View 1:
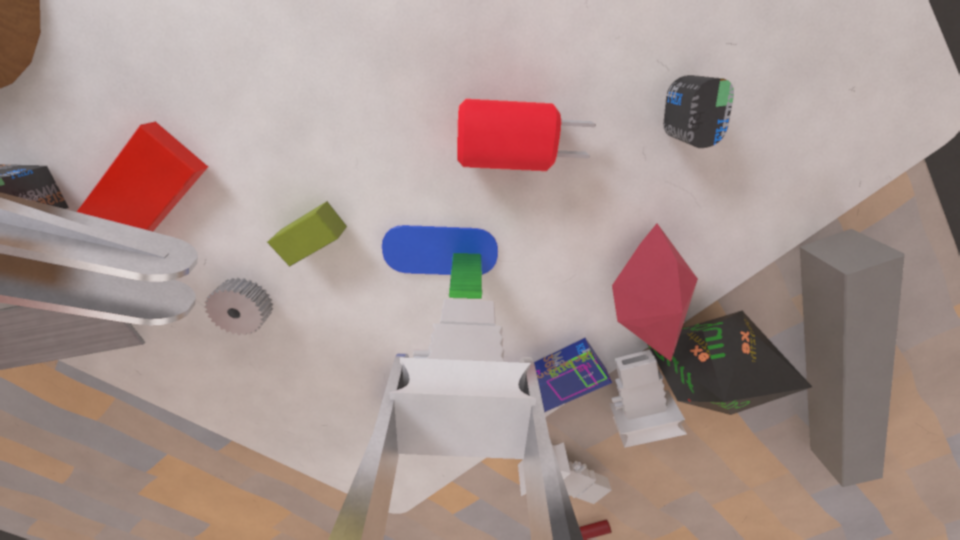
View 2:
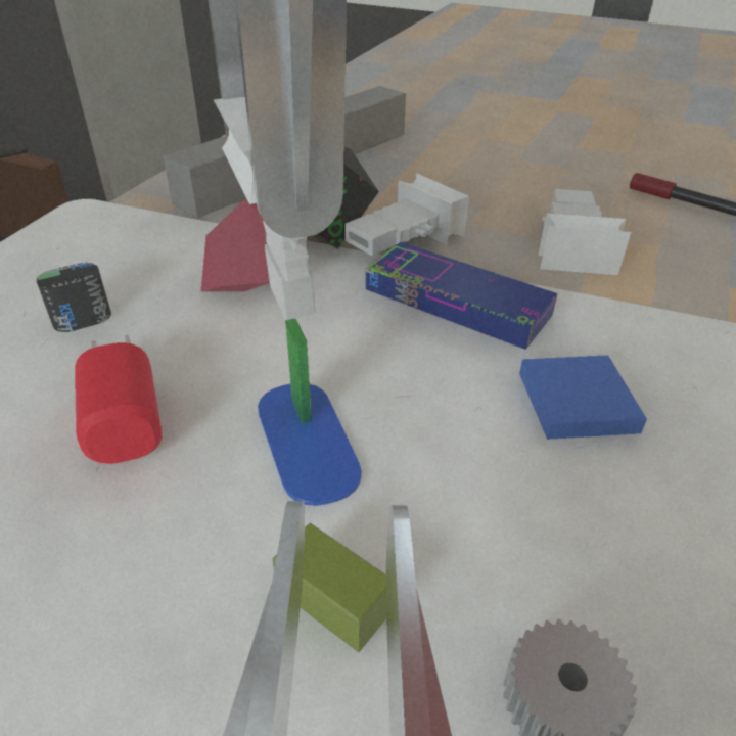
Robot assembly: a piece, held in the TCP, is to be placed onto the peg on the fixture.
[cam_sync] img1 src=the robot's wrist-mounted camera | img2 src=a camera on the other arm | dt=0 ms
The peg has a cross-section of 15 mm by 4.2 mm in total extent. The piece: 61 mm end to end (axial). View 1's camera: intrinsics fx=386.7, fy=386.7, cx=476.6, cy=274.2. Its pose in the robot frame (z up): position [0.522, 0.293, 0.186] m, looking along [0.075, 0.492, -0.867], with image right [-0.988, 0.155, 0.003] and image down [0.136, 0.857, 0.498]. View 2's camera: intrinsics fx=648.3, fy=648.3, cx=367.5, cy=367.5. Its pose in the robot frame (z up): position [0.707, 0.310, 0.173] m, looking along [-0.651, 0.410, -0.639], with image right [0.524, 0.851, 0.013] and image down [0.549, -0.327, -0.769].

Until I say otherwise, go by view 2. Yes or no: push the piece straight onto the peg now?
No. Tilt the piece's back end 2 deg right, pivoting on its leading end. Move the piece 1.6 mm toward the camera. Then guide it straight on.
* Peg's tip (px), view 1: (465, 294)
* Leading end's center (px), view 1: (468, 310)
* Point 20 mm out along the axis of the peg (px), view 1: (464, 321)
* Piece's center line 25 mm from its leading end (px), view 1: (466, 347)
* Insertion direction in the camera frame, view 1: [0.00, -0.50, 0.87]
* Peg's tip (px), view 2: (295, 330)
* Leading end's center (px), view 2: (292, 299)
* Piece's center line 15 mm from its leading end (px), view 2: (287, 261)
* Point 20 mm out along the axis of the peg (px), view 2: (292, 281)
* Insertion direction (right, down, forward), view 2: [-0.01, 0.77, 0.64]
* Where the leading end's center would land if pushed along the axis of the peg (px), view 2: (294, 328)
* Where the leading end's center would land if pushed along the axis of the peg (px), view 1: (469, 294)
